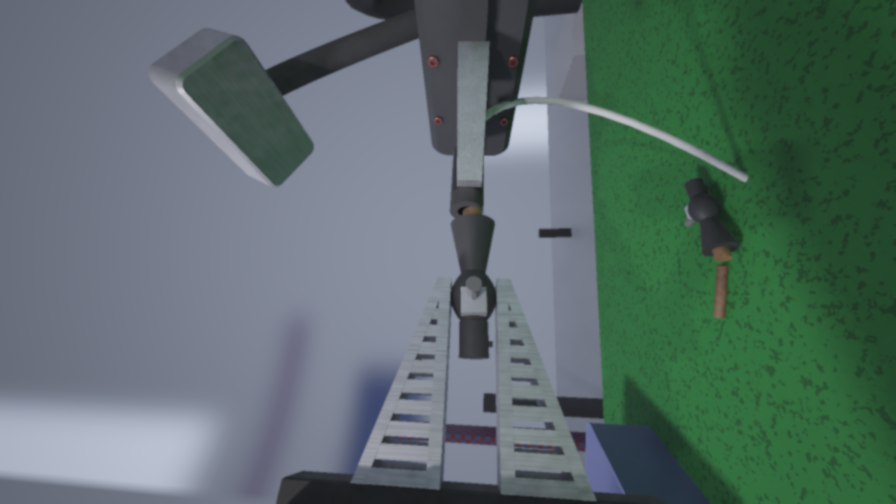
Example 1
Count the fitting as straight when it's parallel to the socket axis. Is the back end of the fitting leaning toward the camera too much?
No
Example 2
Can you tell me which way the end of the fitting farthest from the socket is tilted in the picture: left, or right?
Right
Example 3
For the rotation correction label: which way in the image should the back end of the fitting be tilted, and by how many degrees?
Left, 2°
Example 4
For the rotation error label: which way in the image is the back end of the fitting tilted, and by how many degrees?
Right, 2°
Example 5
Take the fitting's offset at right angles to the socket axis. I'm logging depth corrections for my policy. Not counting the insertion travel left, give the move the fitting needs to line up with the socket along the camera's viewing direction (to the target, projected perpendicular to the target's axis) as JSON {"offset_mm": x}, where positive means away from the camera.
{"offset_mm": 8.5}
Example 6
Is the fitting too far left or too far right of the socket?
right
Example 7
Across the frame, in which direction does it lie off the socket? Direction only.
right
